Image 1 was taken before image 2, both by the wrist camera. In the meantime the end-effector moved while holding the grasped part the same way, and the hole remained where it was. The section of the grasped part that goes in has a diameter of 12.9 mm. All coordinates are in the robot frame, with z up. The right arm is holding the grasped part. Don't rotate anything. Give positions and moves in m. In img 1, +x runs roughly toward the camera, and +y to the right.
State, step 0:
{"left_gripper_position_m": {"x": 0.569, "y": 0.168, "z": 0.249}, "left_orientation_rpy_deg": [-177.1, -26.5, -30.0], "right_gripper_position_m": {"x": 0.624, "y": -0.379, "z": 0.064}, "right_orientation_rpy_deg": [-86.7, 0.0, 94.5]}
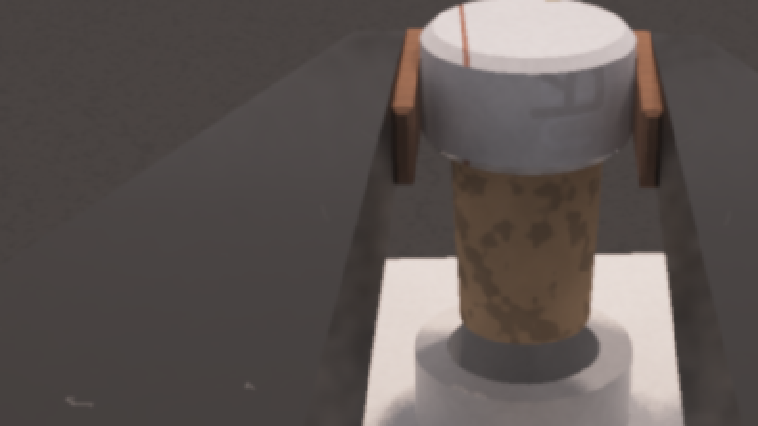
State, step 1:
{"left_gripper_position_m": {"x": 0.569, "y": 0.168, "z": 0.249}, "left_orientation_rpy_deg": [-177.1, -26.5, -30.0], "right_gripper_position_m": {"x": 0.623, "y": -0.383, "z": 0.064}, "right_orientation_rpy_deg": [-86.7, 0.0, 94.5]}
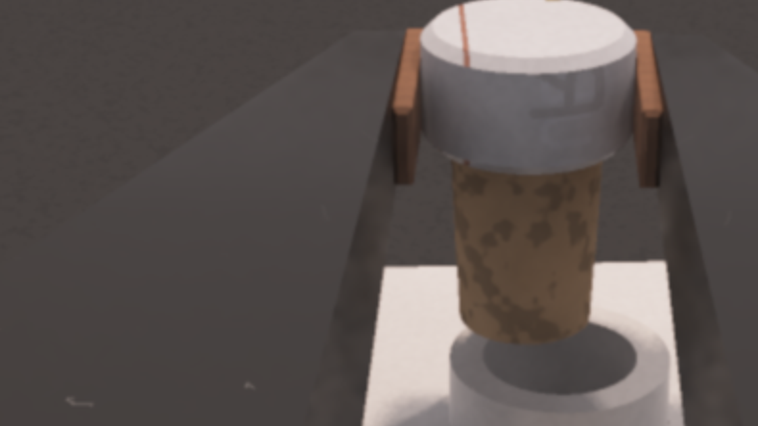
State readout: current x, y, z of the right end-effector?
{"x": 0.623, "y": -0.383, "z": 0.064}
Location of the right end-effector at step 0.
{"x": 0.624, "y": -0.379, "z": 0.064}
